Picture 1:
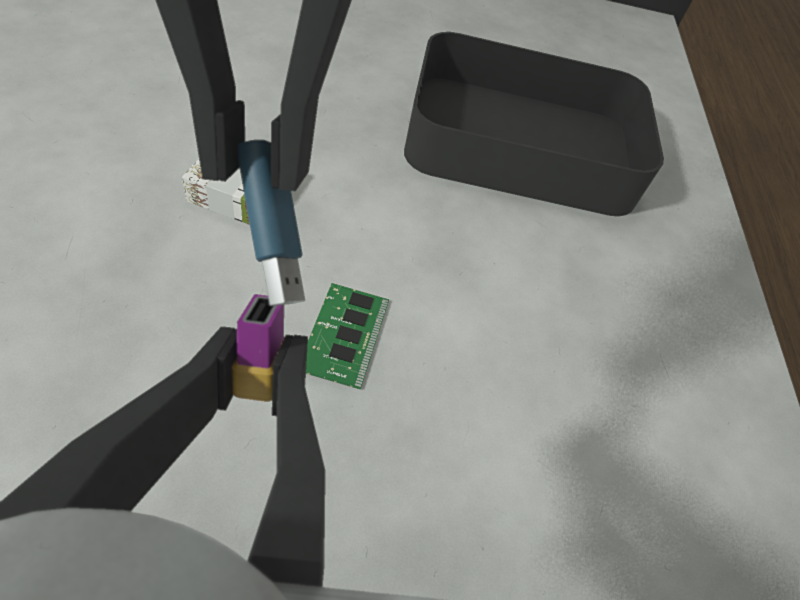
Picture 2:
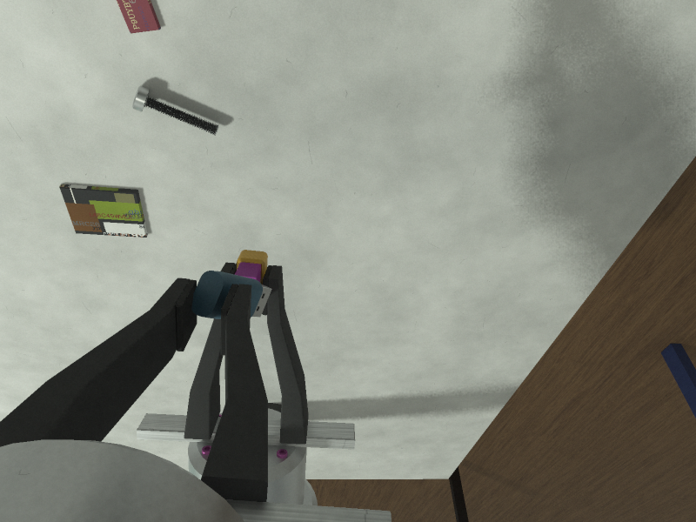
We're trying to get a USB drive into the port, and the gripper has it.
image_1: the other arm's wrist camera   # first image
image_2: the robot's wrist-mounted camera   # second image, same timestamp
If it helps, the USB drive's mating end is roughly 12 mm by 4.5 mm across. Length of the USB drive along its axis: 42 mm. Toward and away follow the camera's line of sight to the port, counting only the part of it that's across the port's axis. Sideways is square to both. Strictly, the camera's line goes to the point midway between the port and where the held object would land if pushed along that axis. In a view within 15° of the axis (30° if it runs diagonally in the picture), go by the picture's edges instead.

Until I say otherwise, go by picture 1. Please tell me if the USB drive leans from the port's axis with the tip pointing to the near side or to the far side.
near side
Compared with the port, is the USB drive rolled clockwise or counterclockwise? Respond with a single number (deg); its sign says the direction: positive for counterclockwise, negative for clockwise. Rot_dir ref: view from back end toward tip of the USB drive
-12
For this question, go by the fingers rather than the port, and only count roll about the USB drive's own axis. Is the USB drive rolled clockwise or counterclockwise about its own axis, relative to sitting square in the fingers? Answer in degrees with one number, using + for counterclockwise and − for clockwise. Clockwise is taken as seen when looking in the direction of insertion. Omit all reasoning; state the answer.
-17
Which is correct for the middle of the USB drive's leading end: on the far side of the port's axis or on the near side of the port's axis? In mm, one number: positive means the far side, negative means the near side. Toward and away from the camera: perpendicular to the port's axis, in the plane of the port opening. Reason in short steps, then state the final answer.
Picture 1: tip at (288,303), port at (261,309)
Picture 2: tip at (261,300), port at (244,294)
Let g be the gap along the axis, d the offset away from picture 1's camera, and s the offset to the right in picture 1
s ≈ 7.0 mm
In picture 1 it looks 1.6 mm out along the axis: 0.86 g + 0.5 d - 0.01 s = 1.6
In picture 2 it looks 0.0 mm out along the axis: 0.49 g - 0.76 d - 0.44 s = 0.0
Solving: g = 3.1 mm, d = -2.0 mm
Answer: -2.0
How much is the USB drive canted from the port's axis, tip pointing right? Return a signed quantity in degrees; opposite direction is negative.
11
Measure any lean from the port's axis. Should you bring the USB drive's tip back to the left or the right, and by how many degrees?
The left, 11°
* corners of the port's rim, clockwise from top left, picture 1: (258,297), (276,300), (264,322), (245,320)
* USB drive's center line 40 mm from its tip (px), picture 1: (261,156)
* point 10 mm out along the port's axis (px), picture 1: (261,276)
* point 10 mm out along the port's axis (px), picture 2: (239,306)
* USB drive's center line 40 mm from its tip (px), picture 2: (210,294)
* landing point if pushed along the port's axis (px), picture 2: (262,297)
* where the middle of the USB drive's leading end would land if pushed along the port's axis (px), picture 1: (288,313)
